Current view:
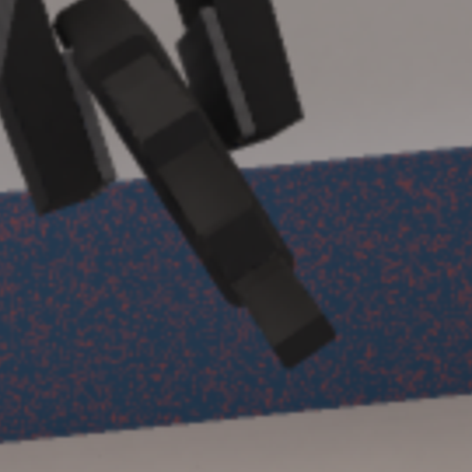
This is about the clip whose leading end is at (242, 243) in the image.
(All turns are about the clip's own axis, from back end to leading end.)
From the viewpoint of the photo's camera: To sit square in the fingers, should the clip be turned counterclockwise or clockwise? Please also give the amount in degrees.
17° clockwise

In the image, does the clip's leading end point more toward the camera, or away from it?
toward

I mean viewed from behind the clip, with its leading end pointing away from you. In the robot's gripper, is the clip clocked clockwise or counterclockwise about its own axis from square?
clockwise
